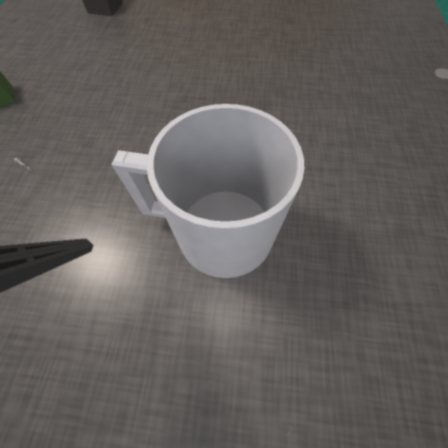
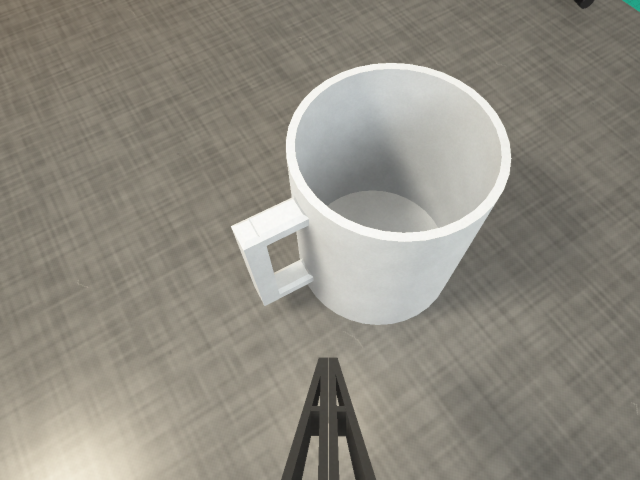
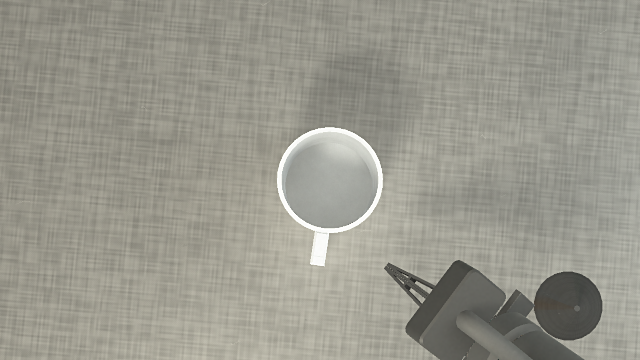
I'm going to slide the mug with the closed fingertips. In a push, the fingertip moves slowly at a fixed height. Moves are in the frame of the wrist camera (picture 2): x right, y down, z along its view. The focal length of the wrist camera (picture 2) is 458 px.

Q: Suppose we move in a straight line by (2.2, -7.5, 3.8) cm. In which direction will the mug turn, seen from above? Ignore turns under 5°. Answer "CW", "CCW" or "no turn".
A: no turn

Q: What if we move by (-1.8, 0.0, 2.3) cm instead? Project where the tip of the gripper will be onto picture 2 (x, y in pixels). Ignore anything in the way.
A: (281, 347)

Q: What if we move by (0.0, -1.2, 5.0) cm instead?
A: (326, 307)

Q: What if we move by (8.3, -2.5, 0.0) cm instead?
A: (573, 288)

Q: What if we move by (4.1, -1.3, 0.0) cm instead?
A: (449, 324)
